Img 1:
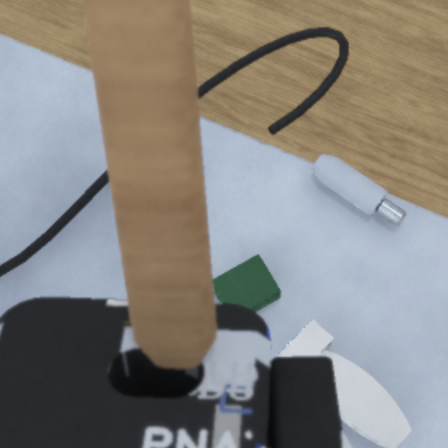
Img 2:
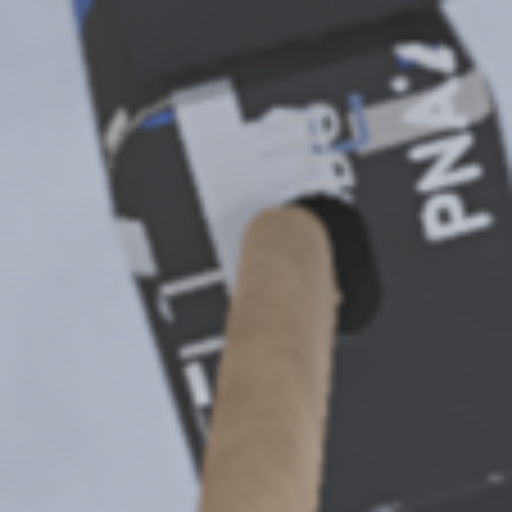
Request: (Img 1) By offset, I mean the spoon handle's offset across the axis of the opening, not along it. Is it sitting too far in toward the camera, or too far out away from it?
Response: Too far out away from it
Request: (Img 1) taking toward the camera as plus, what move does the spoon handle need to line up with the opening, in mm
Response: +1 mm
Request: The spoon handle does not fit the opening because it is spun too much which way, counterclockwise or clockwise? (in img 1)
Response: clockwise
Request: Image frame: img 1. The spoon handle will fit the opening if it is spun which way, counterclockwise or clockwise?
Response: counterclockwise
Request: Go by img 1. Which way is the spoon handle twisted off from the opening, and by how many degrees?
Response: Clockwise, 5°
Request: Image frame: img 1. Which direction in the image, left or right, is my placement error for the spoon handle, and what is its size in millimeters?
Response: Right, 3 mm
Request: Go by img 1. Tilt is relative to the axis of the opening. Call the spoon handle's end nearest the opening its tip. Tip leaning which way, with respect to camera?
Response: Toward the camera.
